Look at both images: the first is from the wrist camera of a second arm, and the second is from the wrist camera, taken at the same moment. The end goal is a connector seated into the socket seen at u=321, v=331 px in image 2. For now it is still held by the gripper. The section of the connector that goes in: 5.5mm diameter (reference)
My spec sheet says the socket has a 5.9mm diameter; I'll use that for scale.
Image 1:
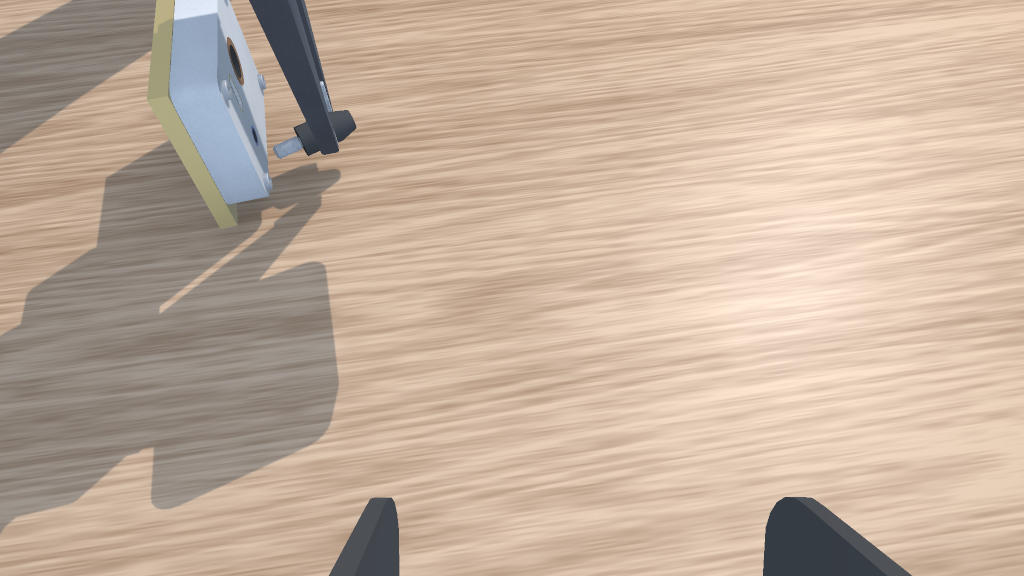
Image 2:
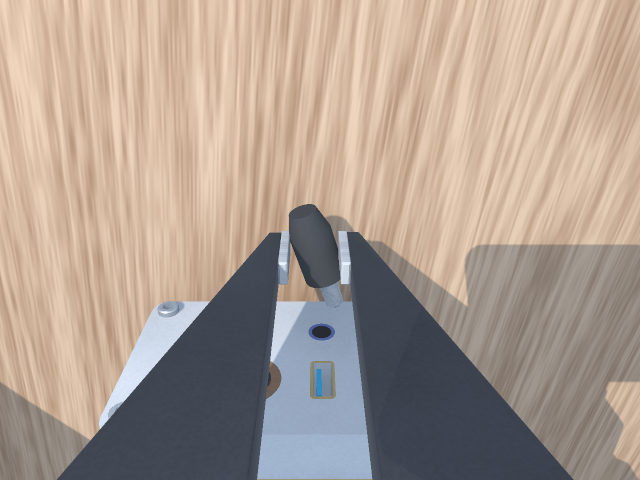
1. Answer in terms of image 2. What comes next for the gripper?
Swing the connector's tail end 17 degrees right and 3 degrees away from the camera, pivoting on its tip. Move the connector 4.0 mm left and 7.0 mm towards the camera. Then push it straight in.
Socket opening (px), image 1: (254, 135)
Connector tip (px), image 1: (275, 153)
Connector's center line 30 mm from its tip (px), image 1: (344, 122)
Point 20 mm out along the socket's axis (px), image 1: (306, 125)
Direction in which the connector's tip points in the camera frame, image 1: [-0.85, 0.46, -0.24]
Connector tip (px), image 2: (335, 303)
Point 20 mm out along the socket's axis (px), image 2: (321, 275)
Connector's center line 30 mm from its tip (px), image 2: (305, 221)
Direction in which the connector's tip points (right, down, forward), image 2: [0.29, 0.83, 0.48]
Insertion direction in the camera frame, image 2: [0.00, 0.89, 0.46]
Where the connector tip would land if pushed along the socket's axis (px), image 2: (334, 318)
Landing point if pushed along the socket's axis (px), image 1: (261, 156)
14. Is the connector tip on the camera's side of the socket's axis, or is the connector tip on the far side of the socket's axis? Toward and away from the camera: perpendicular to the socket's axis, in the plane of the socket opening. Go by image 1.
Far side
